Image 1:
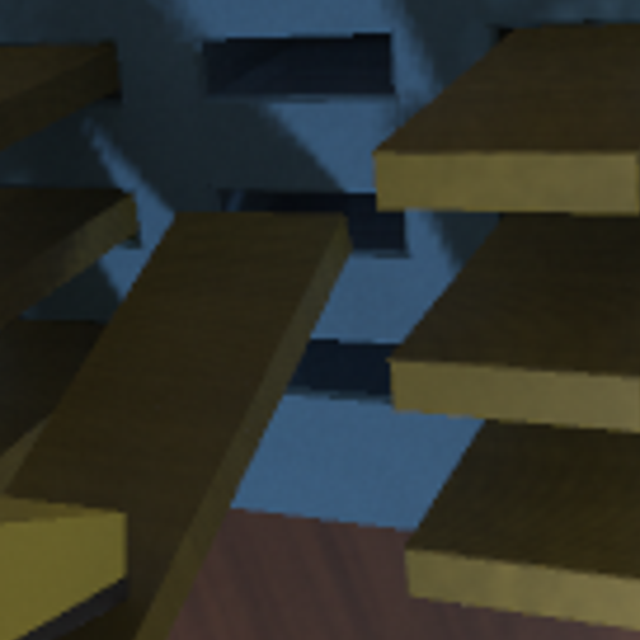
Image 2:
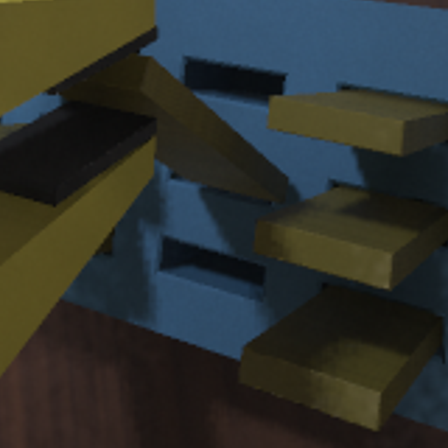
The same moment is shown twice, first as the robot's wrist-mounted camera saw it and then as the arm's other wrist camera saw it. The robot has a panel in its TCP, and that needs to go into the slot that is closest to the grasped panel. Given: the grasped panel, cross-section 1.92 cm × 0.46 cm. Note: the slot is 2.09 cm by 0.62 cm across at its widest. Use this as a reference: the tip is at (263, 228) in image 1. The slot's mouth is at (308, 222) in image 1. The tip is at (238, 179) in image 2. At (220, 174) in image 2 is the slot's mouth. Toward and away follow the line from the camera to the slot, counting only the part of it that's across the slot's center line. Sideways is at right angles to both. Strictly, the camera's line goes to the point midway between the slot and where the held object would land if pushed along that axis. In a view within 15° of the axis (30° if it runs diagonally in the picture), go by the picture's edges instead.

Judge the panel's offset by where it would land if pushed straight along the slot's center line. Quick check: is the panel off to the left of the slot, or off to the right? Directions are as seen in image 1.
It's off to the left.
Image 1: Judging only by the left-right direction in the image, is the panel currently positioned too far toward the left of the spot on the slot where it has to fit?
Yes
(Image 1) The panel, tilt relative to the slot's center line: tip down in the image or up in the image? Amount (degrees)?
19° up
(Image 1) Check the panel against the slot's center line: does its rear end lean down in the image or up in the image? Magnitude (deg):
19° down
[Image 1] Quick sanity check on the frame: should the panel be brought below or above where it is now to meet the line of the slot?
Above
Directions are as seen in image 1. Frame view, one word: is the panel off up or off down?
down
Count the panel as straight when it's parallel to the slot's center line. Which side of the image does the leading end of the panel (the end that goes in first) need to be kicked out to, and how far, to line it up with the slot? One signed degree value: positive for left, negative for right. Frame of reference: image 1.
-3°
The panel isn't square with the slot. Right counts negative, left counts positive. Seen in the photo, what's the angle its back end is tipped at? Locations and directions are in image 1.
-3°
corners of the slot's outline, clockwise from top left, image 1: (216, 192), (400, 195), (404, 252), (222, 246)
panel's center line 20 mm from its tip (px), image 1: (196, 351)
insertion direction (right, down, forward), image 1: [0.47, -0.34, 0.81]
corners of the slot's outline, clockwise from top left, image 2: (173, 146), (274, 169), (270, 204), (169, 179)
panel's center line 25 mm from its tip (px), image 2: (190, 143)
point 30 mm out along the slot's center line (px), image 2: (147, 192)
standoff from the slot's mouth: 1.9 mm
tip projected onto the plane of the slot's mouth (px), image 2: (241, 178)
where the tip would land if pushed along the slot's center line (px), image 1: (270, 222)
